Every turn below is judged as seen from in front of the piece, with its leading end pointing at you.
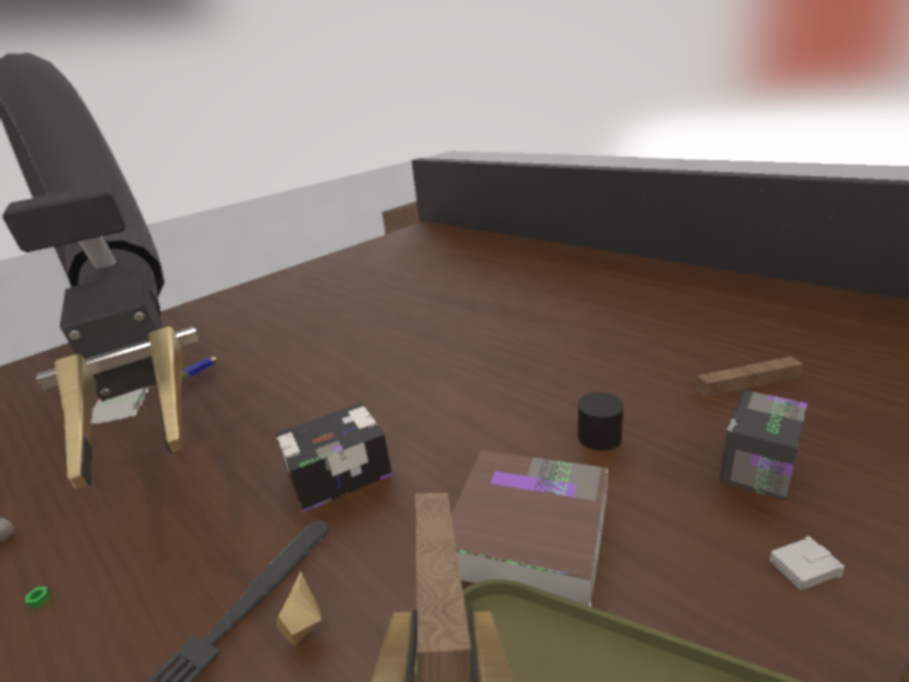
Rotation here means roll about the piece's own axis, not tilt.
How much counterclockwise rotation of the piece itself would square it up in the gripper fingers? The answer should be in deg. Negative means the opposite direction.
0
